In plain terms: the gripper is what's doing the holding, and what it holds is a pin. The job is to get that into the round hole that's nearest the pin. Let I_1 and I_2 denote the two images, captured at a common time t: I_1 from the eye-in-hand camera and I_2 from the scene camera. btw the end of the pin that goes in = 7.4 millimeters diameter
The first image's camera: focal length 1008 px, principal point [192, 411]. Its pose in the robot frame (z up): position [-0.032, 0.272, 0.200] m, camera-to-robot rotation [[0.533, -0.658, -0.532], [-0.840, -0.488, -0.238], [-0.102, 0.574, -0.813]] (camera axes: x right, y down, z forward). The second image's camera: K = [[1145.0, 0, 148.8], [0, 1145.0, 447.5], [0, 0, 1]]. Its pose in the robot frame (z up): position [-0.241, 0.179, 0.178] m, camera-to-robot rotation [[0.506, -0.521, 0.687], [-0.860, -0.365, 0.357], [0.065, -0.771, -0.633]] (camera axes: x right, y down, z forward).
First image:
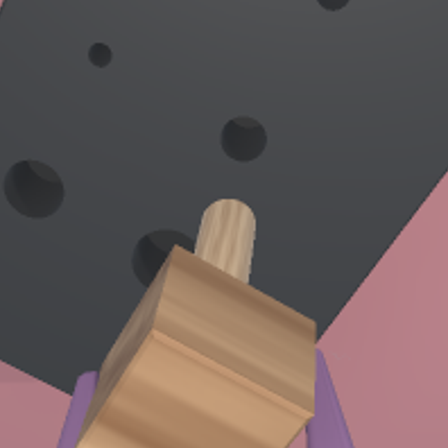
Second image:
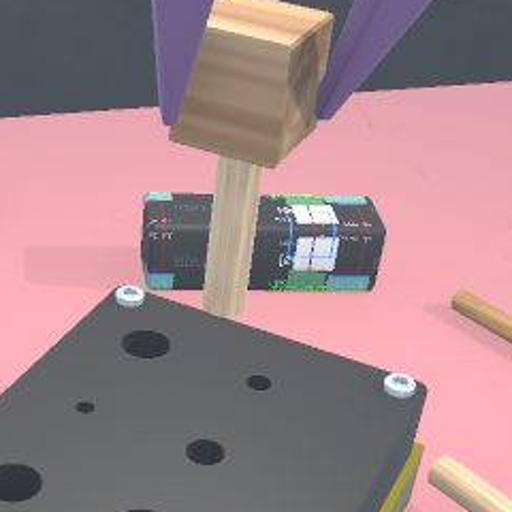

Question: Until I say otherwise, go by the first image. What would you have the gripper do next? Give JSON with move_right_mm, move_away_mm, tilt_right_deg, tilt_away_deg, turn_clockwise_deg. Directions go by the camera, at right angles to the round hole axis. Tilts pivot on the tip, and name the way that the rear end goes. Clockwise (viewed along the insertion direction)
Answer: {"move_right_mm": 0.0, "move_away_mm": 0.0, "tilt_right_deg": 0, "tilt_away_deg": 0, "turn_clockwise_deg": 0}
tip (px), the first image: [228, 224]
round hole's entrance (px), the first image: [243, 139]
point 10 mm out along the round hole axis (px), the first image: [239, 162]
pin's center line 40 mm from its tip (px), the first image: [198, 385]
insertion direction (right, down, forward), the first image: [0.10, -0.57, 0.81]
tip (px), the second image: [223, 305]
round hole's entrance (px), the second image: [205, 452]
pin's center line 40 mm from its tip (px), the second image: [250, 79]
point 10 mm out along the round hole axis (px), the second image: [210, 410]
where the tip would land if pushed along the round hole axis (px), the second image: [205, 452]
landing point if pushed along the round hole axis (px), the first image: [243, 139]
